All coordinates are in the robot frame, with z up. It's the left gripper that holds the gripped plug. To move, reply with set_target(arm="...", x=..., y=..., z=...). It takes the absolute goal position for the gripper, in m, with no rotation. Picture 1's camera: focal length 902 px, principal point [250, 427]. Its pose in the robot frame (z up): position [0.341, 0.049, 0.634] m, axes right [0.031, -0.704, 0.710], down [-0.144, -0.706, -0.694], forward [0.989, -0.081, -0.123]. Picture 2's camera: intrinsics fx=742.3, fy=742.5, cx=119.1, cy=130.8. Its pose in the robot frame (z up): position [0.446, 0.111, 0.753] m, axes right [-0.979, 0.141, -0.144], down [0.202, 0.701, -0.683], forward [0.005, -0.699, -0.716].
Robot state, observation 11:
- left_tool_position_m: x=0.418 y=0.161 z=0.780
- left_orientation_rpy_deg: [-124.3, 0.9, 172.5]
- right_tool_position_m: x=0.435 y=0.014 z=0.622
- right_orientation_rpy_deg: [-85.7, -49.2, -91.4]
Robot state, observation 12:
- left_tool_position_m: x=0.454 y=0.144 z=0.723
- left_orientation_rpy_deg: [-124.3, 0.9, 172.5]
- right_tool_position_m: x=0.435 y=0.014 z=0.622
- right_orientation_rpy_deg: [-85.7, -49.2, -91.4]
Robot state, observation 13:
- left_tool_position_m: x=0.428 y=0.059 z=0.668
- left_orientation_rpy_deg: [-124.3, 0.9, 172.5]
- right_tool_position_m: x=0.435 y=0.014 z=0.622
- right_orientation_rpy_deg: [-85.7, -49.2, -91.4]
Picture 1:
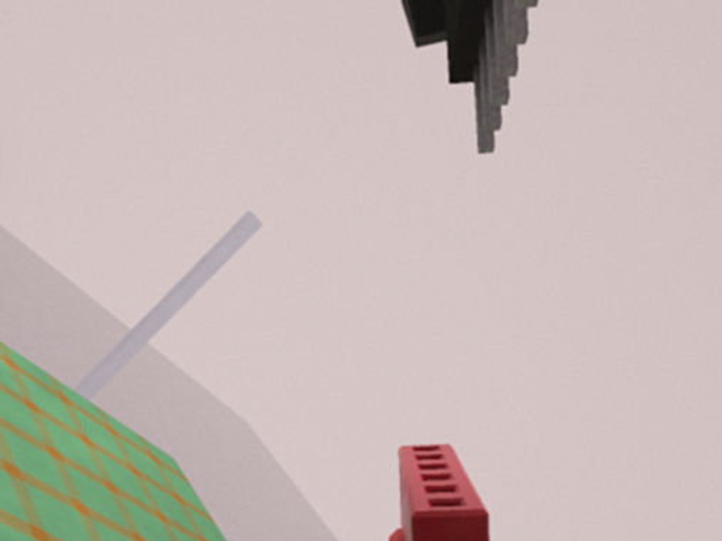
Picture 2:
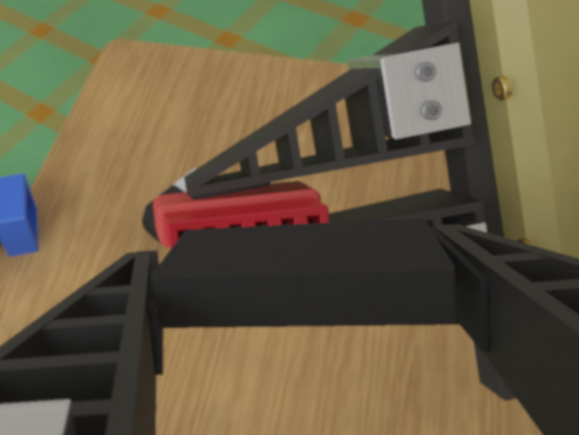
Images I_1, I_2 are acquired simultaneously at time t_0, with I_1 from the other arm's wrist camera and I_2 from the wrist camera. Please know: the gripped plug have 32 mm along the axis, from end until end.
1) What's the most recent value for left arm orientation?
[-124.3, 0.9, 172.5]
